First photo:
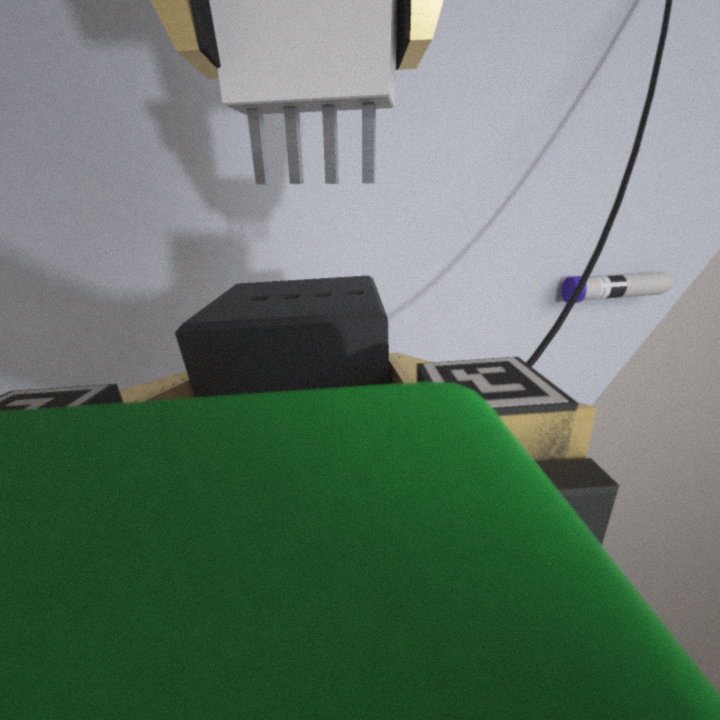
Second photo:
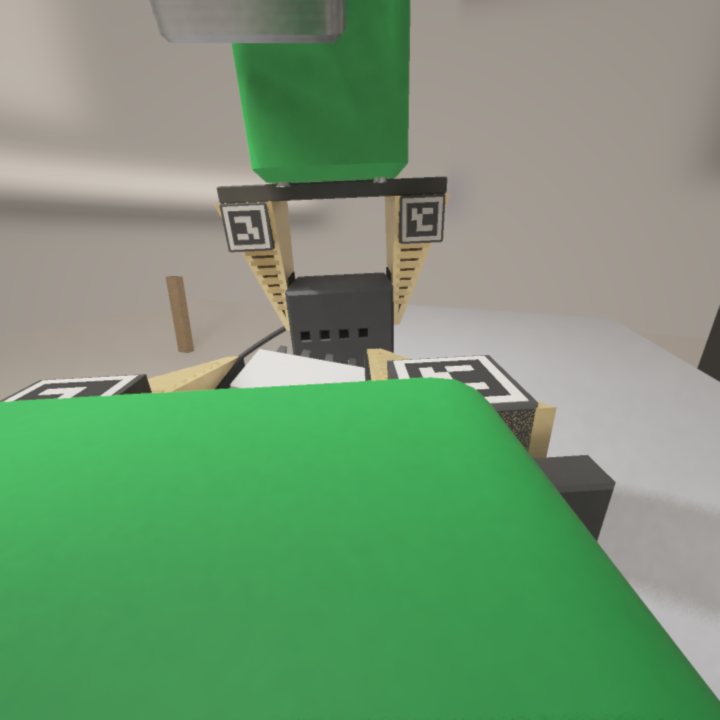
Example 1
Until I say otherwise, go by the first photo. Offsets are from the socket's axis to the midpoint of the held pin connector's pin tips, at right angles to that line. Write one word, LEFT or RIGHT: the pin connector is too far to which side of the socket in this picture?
RIGHT
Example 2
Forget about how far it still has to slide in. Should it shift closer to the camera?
No
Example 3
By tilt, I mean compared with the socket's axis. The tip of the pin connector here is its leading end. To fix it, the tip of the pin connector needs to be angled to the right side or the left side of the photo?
It needs to be angled to the right side.
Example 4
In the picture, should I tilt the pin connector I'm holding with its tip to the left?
No
